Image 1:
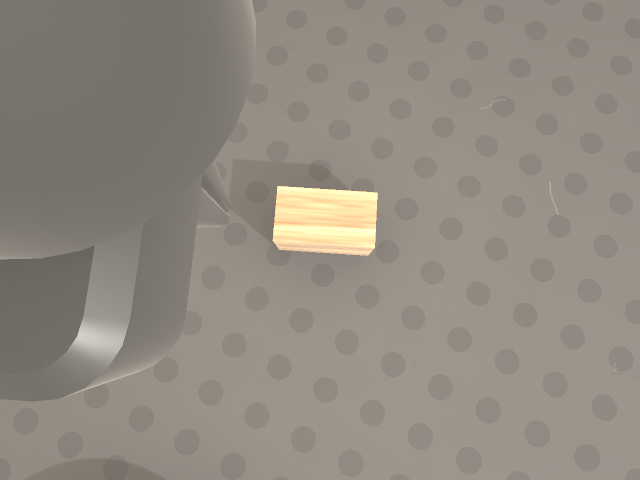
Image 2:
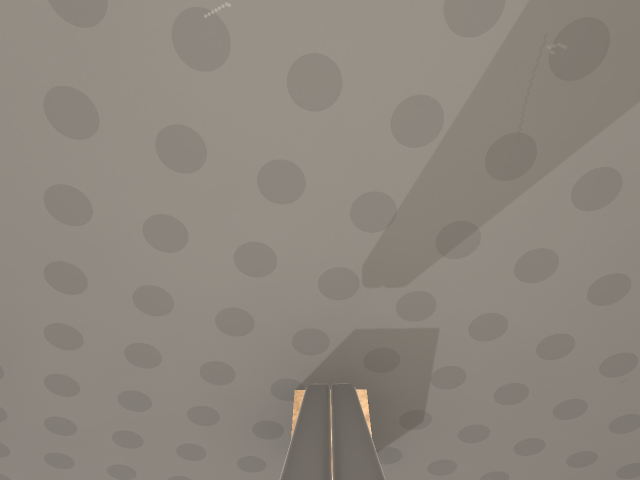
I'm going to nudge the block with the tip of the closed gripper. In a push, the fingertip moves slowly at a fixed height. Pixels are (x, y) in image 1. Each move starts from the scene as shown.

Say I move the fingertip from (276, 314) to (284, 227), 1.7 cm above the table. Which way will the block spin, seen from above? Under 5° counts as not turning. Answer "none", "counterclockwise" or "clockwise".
clockwise

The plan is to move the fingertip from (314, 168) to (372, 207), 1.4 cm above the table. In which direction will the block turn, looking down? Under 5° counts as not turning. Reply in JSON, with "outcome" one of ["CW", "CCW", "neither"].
{"outcome": "CW"}

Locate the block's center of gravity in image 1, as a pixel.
(325, 222)

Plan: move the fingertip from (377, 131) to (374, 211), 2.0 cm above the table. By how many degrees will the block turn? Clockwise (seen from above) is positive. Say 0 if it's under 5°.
24

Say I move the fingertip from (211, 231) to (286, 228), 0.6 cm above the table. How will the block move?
It slides along with almost no turn.

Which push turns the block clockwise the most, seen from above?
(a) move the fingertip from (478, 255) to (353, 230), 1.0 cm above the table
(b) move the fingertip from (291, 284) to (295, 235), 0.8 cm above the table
(b)
